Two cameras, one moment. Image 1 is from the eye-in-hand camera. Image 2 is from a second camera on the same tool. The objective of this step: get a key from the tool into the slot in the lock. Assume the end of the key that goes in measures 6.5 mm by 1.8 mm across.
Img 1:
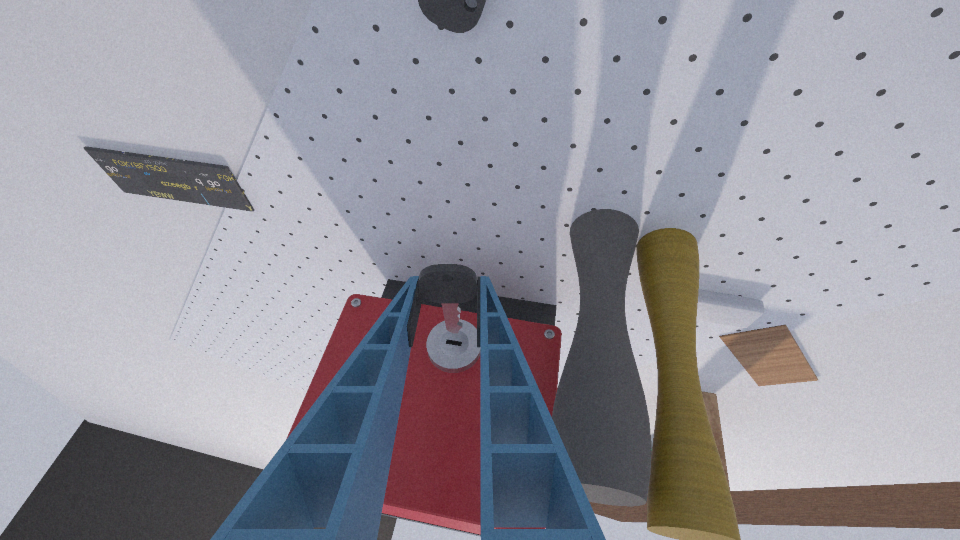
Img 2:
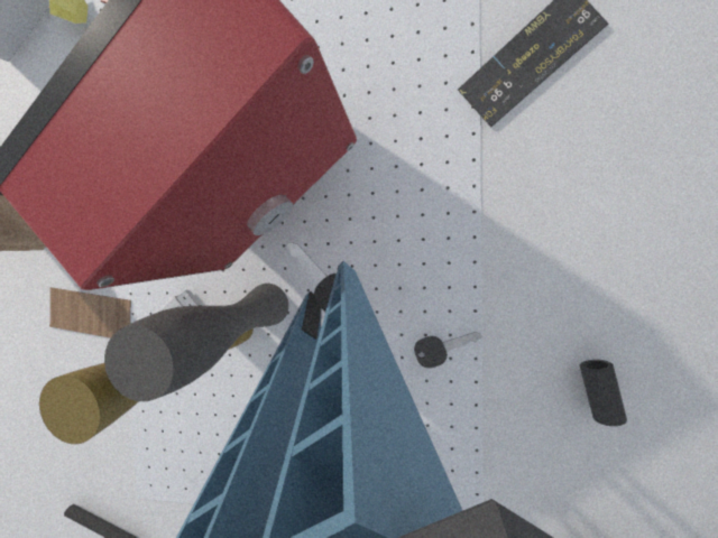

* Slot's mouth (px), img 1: [453, 342]
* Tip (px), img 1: [455, 331]
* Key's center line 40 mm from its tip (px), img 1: [446, 271]
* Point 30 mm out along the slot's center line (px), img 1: [449, 306]
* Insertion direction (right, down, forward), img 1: [0.00, 0.59, 0.81]
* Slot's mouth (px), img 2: [273, 219]
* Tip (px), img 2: [289, 244]
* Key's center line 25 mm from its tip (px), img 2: [324, 283]
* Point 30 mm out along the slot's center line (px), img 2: [315, 266]
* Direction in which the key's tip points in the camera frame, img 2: [-0.67, -0.74, 0.04]
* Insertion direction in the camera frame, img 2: [-0.66, -0.75, 0.04]
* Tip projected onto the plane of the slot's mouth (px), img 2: [269, 221]
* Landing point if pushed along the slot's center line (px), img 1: [457, 347]
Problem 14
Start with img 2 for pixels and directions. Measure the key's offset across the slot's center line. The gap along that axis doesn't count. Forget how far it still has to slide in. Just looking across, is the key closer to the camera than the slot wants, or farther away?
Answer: closer
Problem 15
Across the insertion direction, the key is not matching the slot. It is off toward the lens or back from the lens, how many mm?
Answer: Toward the lens, 1.2 mm.
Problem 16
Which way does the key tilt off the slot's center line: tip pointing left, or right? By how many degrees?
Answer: Left, 1 deg
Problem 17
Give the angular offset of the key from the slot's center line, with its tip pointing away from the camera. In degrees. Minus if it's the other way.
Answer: 0
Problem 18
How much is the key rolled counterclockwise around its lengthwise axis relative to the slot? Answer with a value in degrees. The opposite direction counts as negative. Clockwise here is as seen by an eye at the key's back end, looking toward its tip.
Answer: +11
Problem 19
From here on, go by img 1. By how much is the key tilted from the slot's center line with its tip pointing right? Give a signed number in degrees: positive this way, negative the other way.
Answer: +1
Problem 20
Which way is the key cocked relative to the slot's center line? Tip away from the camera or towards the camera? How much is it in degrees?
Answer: Towards, 1 deg
